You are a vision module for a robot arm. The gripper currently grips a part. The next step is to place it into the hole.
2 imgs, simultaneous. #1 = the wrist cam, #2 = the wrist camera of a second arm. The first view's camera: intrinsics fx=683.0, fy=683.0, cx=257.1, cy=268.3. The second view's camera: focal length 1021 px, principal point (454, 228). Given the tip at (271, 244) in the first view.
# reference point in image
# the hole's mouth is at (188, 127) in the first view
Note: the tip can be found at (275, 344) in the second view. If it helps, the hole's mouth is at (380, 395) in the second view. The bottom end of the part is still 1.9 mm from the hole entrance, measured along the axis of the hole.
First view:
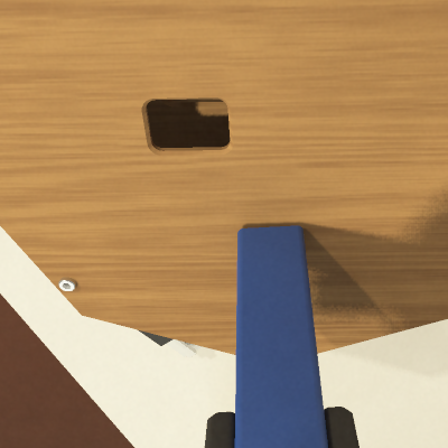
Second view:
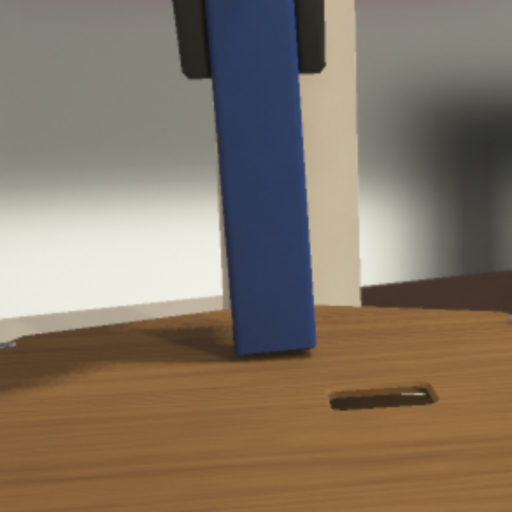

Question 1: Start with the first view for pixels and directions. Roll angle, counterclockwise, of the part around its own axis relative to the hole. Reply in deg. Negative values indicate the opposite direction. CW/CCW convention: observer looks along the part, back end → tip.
1
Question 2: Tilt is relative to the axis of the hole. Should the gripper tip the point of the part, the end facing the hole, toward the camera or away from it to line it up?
Toward the camera
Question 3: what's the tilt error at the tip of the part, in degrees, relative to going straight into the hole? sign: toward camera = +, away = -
-4°
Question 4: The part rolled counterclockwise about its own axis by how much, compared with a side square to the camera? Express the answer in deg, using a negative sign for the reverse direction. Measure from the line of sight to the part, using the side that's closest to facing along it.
0
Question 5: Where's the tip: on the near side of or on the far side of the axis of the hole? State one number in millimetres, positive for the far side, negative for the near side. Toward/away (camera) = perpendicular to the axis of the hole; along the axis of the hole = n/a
30
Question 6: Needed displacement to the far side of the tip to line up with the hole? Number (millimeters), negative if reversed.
-30
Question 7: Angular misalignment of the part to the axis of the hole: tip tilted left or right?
left
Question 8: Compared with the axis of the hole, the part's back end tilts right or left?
right
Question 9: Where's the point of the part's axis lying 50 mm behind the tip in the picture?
(278, 400)
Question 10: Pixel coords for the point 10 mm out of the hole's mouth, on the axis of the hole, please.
(183, 153)
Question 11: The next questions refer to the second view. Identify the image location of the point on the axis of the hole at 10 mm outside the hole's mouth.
(379, 339)
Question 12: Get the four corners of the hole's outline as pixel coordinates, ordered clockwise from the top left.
(327, 387), (424, 381), (436, 402), (332, 409)
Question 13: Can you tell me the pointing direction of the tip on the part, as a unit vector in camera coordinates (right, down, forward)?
[0.03, 0.98, 0.21]
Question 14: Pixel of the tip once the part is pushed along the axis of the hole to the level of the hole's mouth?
(275, 353)
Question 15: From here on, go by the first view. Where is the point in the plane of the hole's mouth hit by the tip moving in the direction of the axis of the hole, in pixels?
(271, 239)
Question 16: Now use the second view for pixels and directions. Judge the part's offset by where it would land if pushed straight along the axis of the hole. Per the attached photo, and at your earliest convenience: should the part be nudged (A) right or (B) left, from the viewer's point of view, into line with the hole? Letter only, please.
A
